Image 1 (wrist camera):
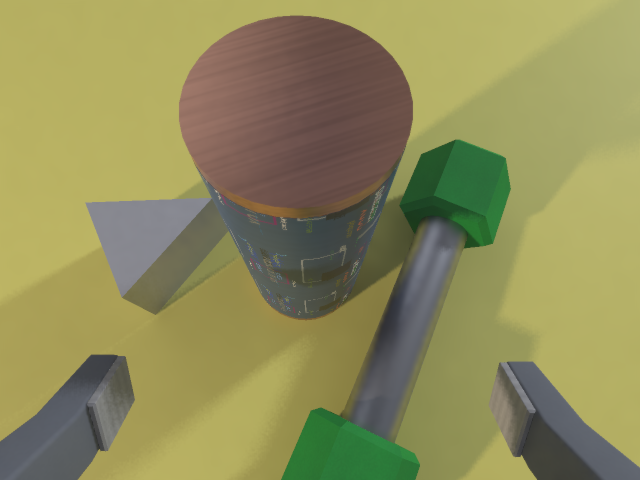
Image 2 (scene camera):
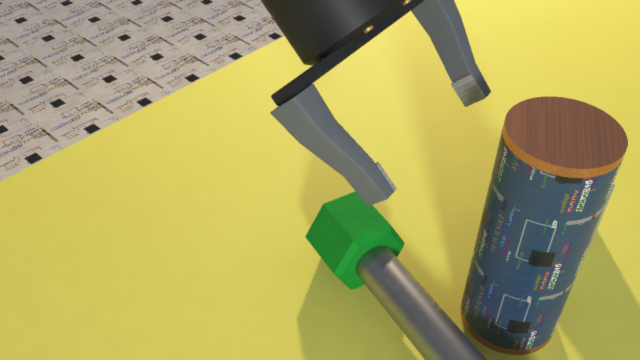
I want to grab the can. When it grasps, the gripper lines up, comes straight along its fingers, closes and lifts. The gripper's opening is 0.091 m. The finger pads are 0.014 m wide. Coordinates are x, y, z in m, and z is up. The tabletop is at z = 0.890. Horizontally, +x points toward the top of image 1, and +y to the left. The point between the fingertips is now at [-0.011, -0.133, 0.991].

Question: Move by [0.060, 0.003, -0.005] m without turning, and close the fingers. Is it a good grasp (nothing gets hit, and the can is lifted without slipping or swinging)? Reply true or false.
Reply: true

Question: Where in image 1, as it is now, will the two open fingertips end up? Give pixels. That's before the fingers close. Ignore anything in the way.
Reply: [159, 176] and [449, 182]

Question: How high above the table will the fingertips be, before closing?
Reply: 0.096 m

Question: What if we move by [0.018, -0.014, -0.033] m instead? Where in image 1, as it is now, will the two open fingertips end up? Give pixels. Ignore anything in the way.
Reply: [220, 326] and [485, 331]

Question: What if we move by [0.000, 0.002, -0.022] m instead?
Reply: [155, 380] and [456, 385]
